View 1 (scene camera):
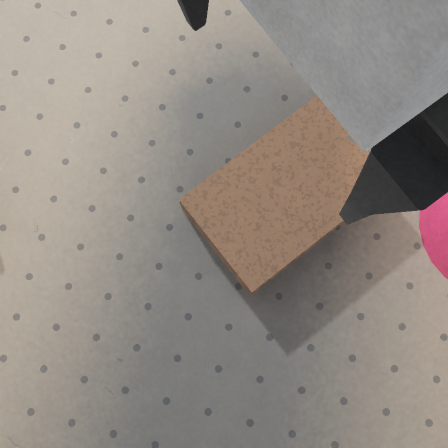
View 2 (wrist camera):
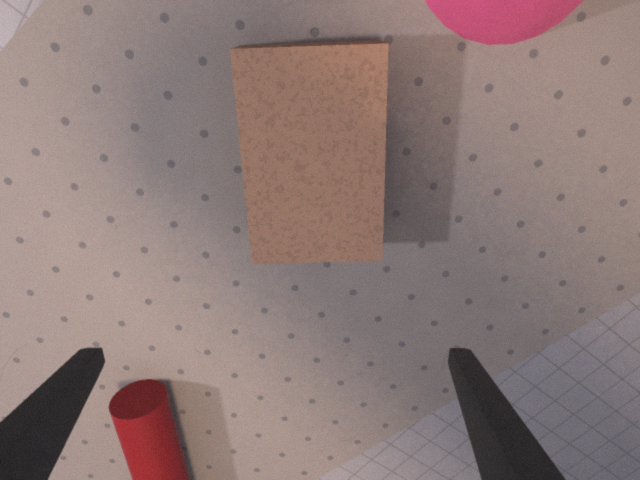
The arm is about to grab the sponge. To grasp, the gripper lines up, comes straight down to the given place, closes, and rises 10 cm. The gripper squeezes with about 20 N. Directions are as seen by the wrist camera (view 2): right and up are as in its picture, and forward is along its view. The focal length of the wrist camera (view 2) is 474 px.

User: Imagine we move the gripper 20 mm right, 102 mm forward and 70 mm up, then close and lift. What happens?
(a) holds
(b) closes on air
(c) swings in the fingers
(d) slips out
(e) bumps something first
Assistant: e

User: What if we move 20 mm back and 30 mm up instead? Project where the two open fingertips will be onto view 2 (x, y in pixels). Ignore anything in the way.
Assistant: (54, 217) and (477, 217)

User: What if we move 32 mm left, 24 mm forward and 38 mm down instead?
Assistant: (27, 471) and (309, 471)

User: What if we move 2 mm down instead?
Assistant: (103, 363) and (448, 363)

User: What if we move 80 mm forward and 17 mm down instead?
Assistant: (196, 347) and (393, 348)

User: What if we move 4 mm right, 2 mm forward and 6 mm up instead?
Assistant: (123, 325) and (463, 325)
